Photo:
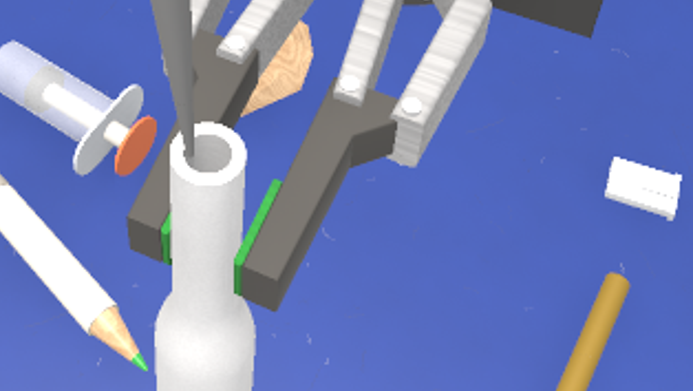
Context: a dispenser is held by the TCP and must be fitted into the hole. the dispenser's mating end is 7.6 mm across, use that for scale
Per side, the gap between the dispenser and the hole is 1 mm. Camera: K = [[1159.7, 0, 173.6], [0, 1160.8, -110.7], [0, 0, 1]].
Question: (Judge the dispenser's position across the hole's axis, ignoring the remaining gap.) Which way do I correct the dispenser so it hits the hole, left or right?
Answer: right

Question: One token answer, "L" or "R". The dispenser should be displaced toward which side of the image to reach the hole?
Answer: R

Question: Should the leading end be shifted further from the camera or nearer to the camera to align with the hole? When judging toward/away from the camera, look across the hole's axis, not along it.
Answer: Further

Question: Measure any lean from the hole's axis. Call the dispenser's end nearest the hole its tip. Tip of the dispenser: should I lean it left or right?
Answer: Left.

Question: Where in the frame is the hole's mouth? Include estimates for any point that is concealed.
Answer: (207, 153)

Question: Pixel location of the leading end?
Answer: (190, 154)

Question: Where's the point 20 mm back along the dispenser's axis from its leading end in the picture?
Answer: (181, 82)

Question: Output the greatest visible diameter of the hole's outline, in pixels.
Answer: 49

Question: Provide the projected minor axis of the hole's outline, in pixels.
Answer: 40

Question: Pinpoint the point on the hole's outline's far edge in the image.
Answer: (207, 133)

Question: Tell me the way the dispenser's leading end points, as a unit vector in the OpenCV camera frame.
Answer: [0.08, 0.75, 0.65]

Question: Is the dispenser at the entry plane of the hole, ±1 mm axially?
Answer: No

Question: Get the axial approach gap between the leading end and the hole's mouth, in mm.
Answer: 17.3

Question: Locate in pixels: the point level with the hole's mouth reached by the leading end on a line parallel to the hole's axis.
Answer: (190, 209)

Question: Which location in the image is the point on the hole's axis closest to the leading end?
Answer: (208, 97)
